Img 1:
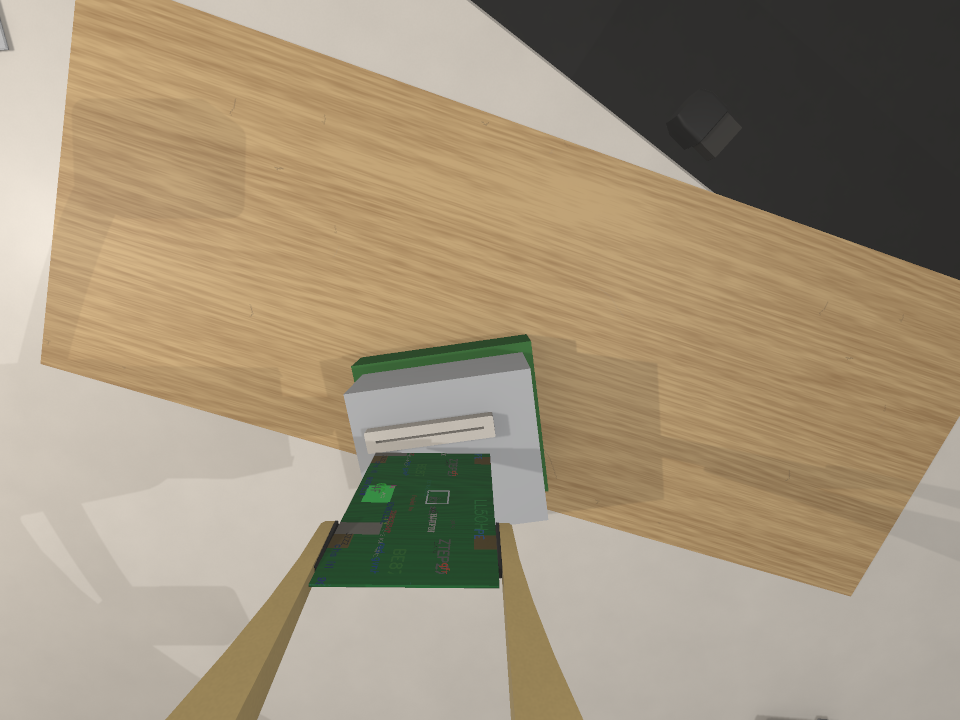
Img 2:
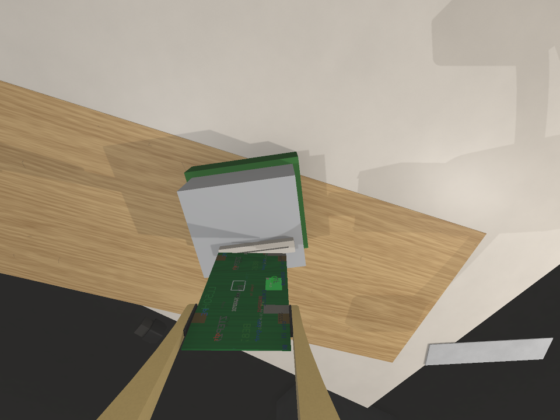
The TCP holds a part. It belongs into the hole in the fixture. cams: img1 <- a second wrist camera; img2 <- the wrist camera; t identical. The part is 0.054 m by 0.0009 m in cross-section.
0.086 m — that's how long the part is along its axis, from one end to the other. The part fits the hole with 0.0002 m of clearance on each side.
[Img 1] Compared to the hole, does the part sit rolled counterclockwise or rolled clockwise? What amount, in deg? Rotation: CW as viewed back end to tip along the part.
clockwise, 9°
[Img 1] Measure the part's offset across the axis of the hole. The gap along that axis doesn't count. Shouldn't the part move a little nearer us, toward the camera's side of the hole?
Yes
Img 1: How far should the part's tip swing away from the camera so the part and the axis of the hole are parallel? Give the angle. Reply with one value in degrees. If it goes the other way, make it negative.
0
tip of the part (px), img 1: [433, 453]
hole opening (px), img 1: [429, 435]
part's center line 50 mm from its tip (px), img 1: [419, 514]
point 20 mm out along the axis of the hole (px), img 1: [425, 452]
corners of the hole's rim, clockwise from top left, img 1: [377, 440], [481, 426], [482, 429], [378, 443]
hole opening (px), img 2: [256, 250]
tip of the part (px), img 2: [252, 253]
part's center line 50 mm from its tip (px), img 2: [244, 297]
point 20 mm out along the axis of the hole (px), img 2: [254, 265]
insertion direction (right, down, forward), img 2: [0.00, -0.40, 0.92]
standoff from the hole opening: 11.0 mm
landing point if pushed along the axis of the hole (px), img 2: [253, 246]
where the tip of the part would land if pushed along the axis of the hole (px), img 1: [435, 444]
